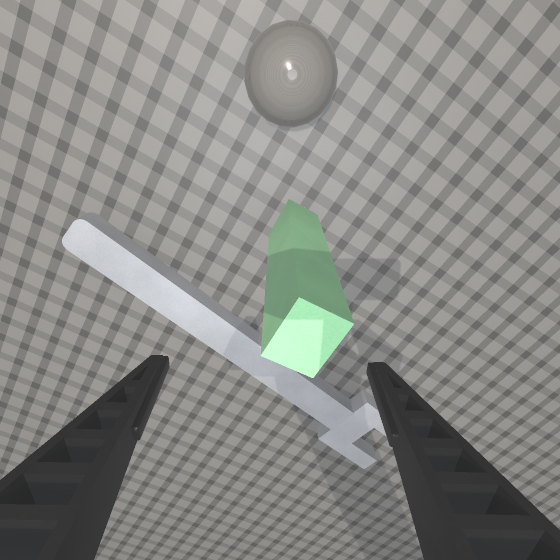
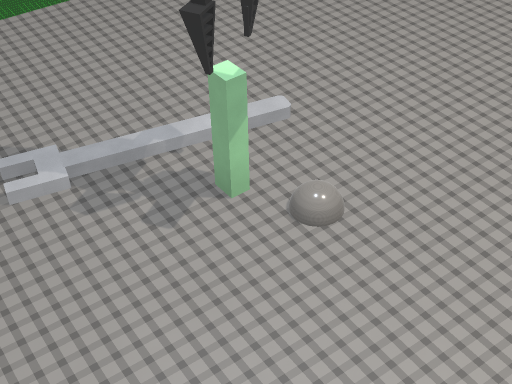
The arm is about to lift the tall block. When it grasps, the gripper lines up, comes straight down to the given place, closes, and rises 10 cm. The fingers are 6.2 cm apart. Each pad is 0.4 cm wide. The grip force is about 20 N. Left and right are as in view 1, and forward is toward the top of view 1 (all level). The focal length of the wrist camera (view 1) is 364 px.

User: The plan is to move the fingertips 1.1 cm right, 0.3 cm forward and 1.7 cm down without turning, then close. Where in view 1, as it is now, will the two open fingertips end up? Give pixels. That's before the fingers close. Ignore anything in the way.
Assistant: (212, 322) and (387, 328)

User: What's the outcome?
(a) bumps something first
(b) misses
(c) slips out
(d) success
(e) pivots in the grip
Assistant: d
